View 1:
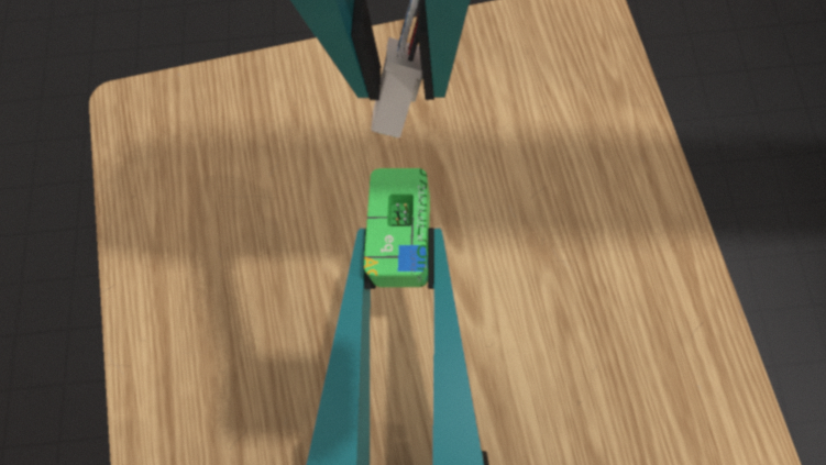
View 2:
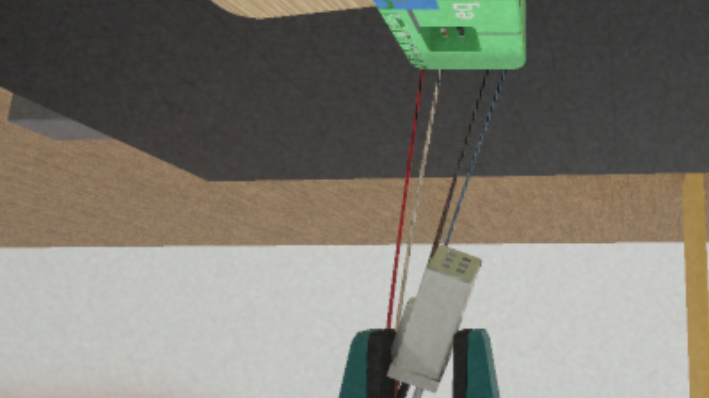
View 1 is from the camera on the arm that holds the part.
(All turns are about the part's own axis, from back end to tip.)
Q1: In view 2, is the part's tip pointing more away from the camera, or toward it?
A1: toward
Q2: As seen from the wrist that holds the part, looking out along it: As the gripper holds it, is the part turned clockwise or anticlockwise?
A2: anticlockwise
